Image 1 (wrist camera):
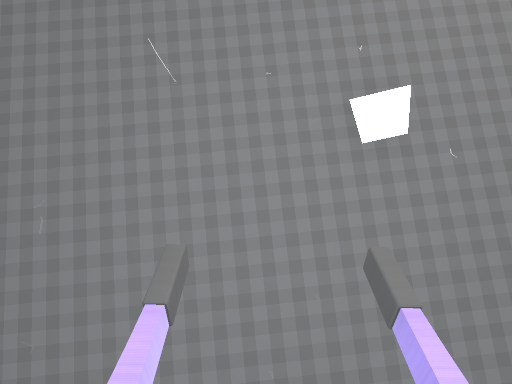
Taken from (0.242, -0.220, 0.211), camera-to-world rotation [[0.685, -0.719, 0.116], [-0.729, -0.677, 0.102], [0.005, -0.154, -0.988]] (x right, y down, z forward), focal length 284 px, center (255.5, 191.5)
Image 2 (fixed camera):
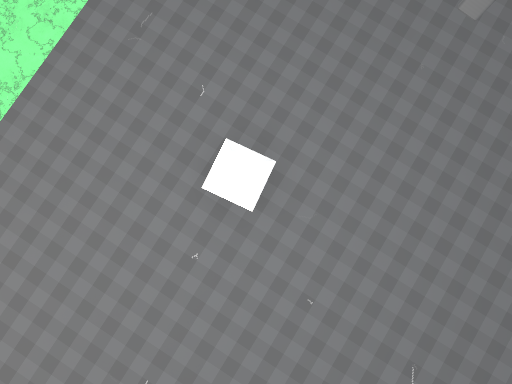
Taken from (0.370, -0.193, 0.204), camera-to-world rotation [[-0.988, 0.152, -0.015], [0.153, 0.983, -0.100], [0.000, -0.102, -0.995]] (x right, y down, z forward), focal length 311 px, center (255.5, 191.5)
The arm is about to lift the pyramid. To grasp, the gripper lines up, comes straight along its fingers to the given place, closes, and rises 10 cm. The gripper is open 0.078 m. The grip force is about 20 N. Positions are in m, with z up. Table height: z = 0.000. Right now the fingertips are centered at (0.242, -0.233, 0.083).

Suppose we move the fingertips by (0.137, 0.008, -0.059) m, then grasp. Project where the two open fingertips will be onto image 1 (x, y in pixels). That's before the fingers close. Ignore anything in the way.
(338, 97) and (448, 99)

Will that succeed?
Yes

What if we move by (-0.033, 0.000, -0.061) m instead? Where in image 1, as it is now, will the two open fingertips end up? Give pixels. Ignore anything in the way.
(173, 288) and (294, 289)

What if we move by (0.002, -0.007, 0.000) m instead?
(203, 263) and (380, 266)

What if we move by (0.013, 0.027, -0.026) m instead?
(181, 200) and (323, 202)

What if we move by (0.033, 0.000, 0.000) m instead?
(239, 201) and (411, 204)

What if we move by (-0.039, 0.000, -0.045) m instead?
(158, 300) and (292, 302)

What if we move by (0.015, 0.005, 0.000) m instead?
(203, 223) and (377, 225)
